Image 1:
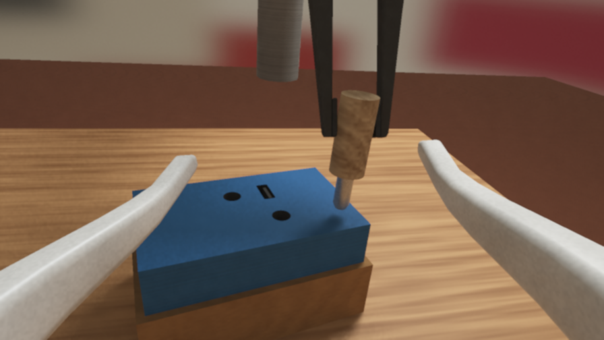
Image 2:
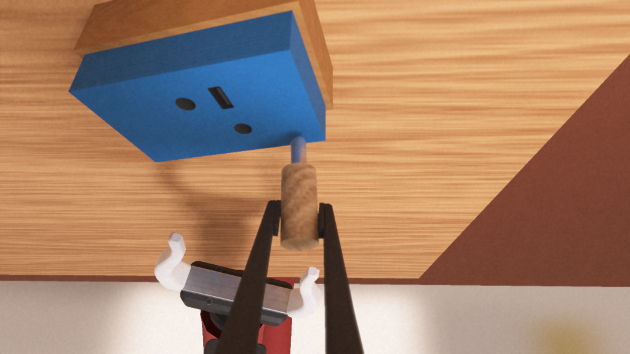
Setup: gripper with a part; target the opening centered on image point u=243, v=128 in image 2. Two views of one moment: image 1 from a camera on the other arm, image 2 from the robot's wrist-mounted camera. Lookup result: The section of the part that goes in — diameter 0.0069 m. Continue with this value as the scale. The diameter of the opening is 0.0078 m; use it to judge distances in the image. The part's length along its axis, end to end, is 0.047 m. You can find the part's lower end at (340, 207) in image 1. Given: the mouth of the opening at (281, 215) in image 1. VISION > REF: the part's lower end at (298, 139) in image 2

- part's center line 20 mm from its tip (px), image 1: (348, 163)
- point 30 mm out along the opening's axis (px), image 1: (285, 149)
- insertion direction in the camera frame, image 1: [-0.07, 0.89, 0.45]
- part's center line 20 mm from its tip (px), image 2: (299, 179)
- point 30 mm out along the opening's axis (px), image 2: (234, 190)
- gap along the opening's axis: 4 mm
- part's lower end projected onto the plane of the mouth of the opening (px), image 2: (299, 131)
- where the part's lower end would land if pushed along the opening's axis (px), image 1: (339, 215)
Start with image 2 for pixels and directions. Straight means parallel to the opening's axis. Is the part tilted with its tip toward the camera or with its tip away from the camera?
It's tilted 2.1° with its tip away from the camera.
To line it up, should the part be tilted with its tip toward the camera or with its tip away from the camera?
Tilt it 2.1° with its tip toward the camera.
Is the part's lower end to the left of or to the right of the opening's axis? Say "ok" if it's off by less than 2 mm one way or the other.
right
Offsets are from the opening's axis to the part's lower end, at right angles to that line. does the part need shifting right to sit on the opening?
no
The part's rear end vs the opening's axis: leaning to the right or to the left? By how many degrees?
2.4° right
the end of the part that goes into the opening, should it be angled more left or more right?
right
